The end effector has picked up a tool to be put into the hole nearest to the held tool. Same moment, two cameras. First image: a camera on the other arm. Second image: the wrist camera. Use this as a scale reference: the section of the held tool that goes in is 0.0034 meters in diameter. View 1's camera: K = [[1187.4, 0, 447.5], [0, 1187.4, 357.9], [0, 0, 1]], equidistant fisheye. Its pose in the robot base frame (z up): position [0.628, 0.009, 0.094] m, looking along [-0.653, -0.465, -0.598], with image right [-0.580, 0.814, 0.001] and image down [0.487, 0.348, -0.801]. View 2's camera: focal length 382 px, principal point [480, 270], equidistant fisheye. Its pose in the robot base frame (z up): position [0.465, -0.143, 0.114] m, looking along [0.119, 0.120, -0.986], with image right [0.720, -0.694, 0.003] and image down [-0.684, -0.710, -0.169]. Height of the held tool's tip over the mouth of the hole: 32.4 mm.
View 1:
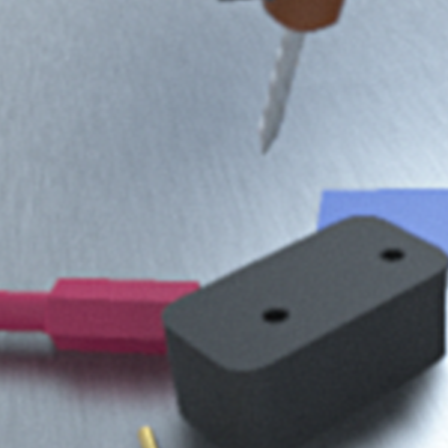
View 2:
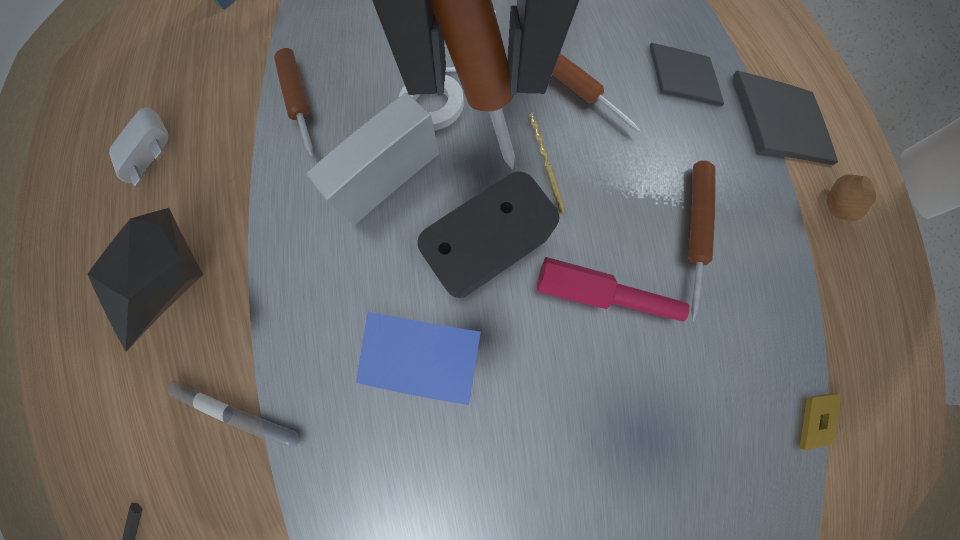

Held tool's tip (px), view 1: [263, 154]
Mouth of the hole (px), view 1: [275, 315]
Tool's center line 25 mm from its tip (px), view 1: [294, 30]
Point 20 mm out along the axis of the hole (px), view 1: [265, 217]
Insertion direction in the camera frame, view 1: [0.00, 0.80, 0.60]
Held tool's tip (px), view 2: [512, 168]
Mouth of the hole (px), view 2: [506, 207]
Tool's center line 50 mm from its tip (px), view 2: [469, 25]
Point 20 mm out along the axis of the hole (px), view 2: [510, 187]
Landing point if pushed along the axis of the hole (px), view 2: [505, 203]
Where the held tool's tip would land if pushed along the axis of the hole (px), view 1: [278, 319]

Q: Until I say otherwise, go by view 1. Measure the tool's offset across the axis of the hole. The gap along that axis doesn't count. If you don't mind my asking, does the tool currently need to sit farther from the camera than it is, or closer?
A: farther

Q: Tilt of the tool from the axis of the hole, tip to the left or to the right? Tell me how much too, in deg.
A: Left, 14°

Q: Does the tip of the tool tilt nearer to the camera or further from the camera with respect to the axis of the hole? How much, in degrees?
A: Further, 15°

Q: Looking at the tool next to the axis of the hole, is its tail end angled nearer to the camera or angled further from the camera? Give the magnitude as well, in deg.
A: Nearer, 15°

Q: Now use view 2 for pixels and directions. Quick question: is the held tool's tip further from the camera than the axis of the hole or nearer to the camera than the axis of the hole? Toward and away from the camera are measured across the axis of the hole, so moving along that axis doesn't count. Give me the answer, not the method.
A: Further

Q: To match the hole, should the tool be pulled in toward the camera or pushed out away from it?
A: Pulled in
